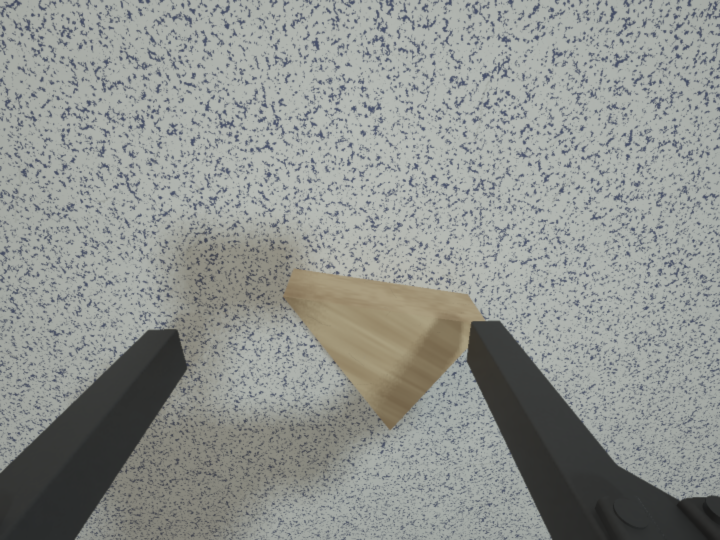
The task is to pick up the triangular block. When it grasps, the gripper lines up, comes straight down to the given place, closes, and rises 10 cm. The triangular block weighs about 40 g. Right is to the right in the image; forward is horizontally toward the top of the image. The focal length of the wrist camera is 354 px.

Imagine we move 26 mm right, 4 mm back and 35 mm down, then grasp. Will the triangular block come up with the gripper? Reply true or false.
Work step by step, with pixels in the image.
Open fingertips: [282, 308] and [503, 303]
Their height above the table: 12 mm
Way in: clear.
The fingers overlap it by 15 mm from their tips.
Width at the pads: 74 mm
Once gripped, the pads press on it about 15° from head-on.
Weight: about 40 g
Center of mass: [386, 336], 15 mm horizontally from the middle of where it's gripped
The pads can hold that.
Answer: true

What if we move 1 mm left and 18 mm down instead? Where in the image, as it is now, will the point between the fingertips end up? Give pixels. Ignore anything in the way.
[327, 318]

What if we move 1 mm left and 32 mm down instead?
[329, 300]

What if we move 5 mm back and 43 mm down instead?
[333, 299]
